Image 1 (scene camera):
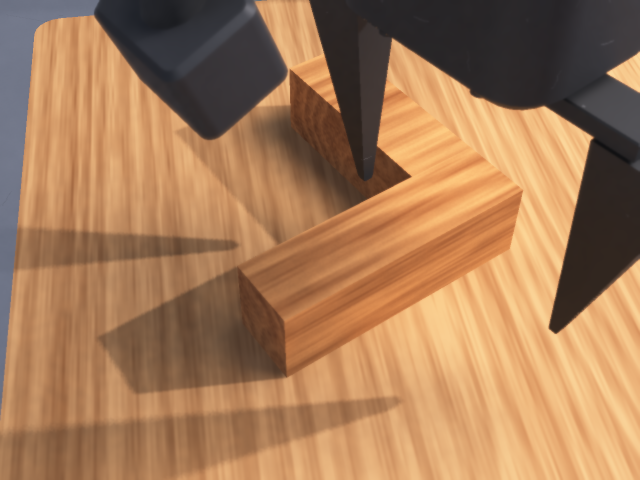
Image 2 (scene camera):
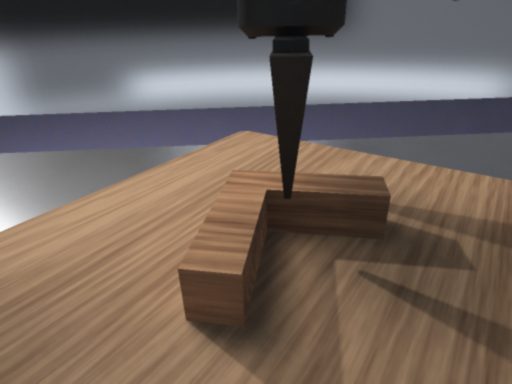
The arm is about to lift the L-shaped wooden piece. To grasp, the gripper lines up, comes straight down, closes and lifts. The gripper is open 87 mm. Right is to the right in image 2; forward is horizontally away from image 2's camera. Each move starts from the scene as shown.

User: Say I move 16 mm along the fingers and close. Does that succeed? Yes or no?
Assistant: Yes

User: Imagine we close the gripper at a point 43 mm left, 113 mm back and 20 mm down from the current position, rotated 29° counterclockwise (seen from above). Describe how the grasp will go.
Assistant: It slips out as the fingers close.

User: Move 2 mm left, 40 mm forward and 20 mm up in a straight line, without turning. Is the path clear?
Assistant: Yes
